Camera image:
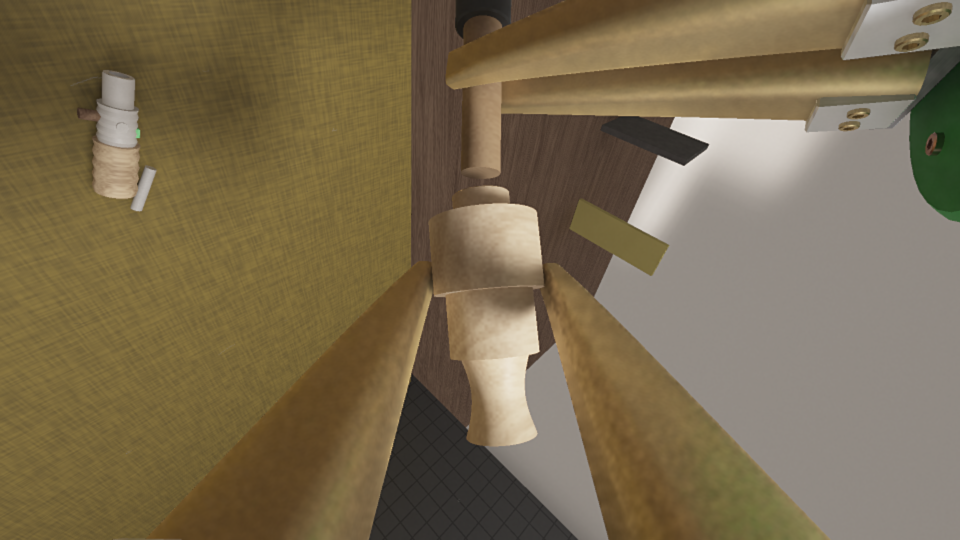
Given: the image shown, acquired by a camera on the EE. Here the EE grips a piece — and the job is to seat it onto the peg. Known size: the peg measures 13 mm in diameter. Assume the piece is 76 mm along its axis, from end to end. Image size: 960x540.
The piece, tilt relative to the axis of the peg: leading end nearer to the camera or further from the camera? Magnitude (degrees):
Further, 3.2°
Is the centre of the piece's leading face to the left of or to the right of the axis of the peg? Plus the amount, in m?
Right, 0.0001 m
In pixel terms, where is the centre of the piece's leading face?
[480, 194]
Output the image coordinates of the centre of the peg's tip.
[480, 173]
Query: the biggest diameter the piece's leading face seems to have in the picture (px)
57 px
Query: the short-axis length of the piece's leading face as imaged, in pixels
17 px
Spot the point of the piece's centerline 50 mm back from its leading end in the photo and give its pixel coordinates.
[494, 349]
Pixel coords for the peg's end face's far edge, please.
[480, 178]
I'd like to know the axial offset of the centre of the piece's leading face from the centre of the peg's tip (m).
0.0073 m
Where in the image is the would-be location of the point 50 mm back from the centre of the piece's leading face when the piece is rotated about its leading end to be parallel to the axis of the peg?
[477, 349]
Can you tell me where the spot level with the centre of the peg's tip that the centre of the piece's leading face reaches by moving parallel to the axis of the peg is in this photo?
[480, 173]
